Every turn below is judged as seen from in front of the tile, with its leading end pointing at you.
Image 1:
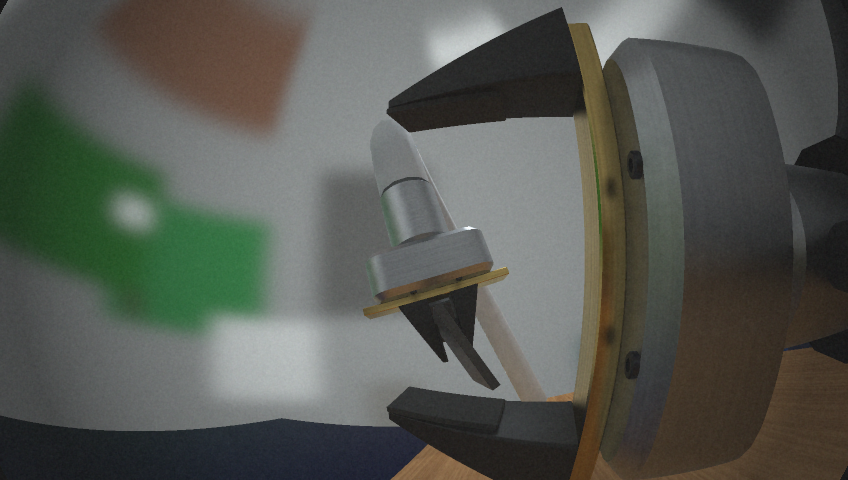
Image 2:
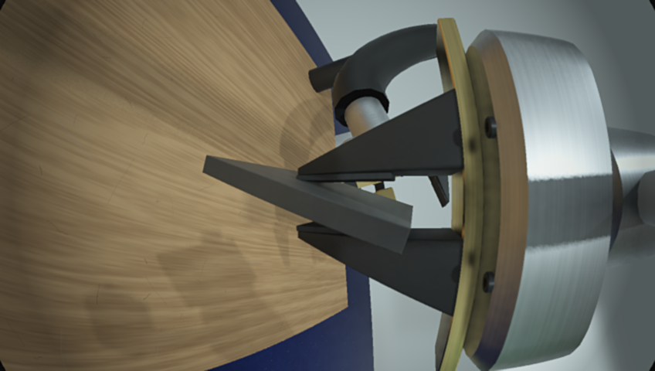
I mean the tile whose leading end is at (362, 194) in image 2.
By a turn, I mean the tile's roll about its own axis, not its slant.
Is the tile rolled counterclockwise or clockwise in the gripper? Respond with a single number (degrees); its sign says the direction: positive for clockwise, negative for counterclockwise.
-18
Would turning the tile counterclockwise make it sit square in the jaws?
No
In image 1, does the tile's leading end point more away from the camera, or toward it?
Toward
